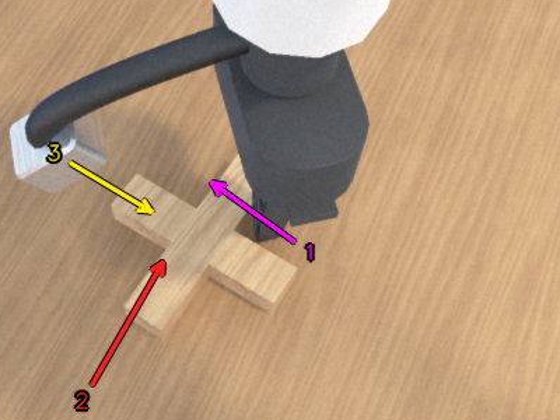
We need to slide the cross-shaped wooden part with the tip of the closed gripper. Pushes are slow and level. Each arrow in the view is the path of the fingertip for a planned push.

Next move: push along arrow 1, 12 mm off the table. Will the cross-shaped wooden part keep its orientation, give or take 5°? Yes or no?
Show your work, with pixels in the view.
The push goes from (293, 241) to (212, 183).
In the view, it goes mostly left.
The center of mass is at (203, 242).
The push's line passes above the center of mass.
Pushing left, above the center of mass, turns it counterclockwise.
Answer: No
